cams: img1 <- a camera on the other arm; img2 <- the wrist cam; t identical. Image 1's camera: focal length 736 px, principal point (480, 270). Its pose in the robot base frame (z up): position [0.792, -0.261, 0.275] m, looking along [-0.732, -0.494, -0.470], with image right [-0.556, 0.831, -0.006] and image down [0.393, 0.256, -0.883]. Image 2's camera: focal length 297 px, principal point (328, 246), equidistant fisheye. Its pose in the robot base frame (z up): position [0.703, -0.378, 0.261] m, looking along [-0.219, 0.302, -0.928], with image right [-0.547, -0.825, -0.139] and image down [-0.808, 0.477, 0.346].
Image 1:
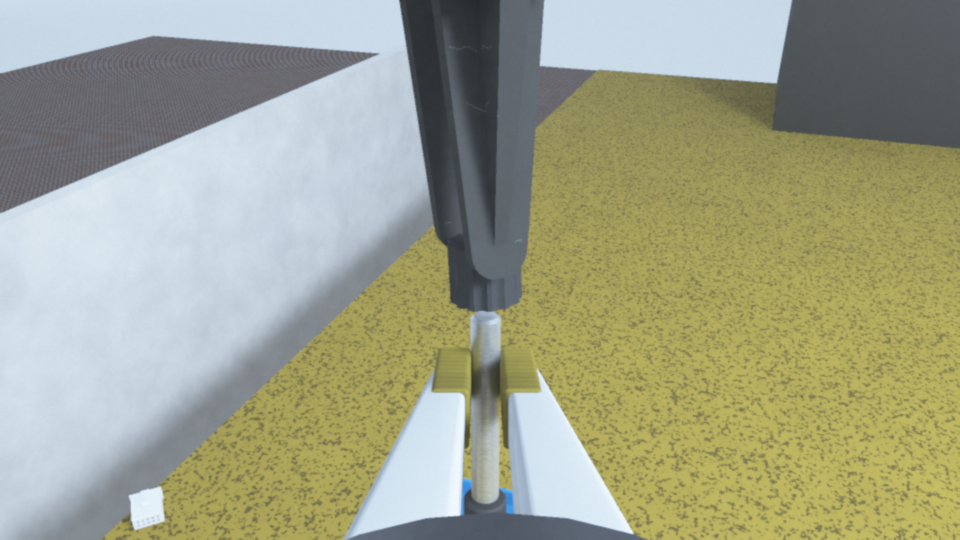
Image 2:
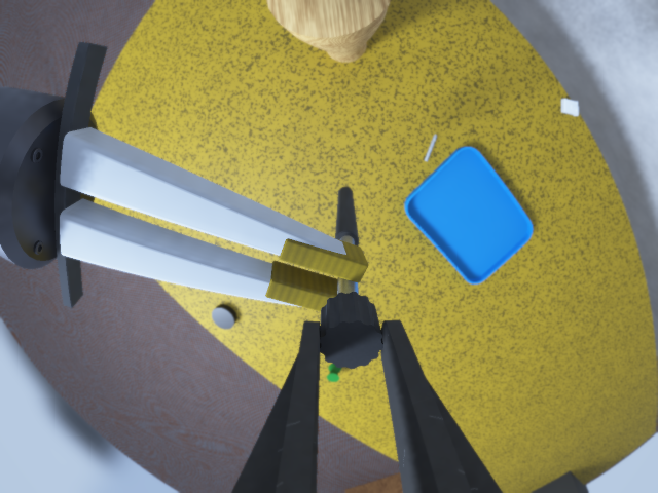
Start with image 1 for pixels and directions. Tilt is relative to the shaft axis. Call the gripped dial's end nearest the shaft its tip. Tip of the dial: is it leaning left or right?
Right.
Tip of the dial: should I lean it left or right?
Left.
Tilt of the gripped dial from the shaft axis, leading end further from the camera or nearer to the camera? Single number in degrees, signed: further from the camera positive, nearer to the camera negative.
-2
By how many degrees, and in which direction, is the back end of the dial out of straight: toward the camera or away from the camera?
2°, away from the camera
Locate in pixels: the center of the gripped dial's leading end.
(486, 297)
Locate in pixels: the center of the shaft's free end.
(485, 315)
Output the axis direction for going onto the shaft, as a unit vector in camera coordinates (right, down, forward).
[0.00, 0.93, 0.38]
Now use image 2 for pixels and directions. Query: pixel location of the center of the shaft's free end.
(348, 306)
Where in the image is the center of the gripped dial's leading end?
(348, 315)
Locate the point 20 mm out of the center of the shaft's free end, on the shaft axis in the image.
(349, 349)
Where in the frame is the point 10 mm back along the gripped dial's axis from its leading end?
(350, 335)
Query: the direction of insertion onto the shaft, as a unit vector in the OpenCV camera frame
[0.05, -0.39, 0.92]
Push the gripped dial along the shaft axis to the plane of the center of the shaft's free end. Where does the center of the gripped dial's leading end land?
(348, 306)
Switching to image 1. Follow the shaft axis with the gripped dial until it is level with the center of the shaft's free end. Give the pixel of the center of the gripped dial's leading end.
(485, 315)
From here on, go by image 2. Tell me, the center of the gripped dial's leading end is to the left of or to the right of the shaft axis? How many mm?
0.0 mm
